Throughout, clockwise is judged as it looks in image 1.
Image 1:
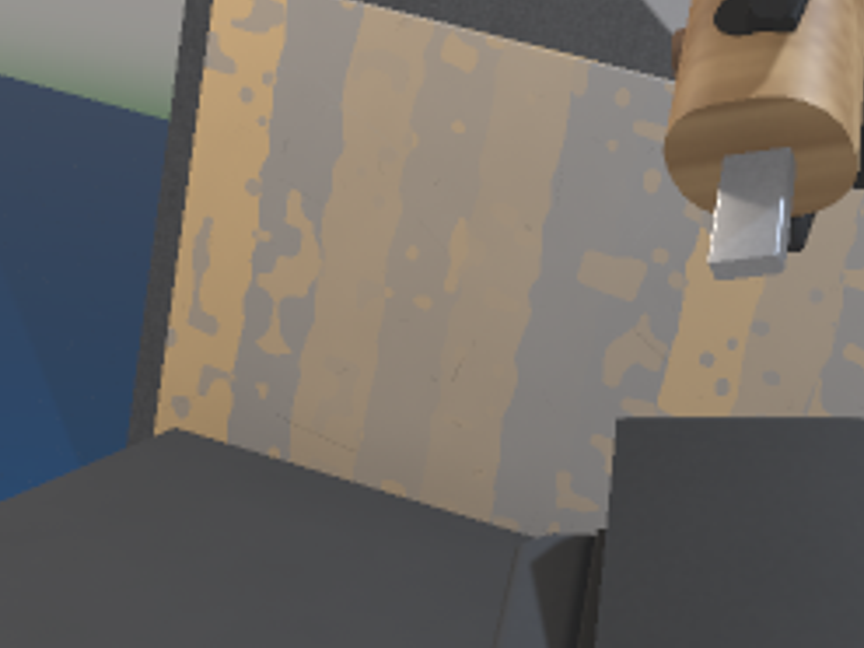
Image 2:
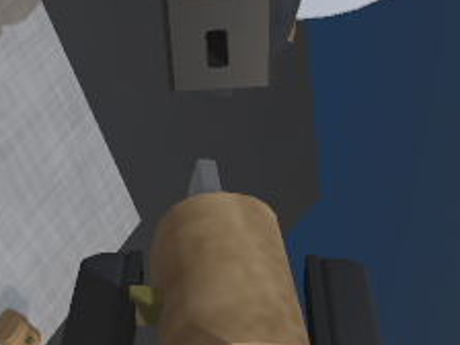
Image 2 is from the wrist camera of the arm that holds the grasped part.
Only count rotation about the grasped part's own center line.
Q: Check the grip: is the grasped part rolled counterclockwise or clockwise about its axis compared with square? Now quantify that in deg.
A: Counterclockwise, 13 degrees
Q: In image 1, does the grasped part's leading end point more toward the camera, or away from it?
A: Toward
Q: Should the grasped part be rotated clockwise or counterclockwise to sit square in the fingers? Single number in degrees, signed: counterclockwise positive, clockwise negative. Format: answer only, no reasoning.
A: -13
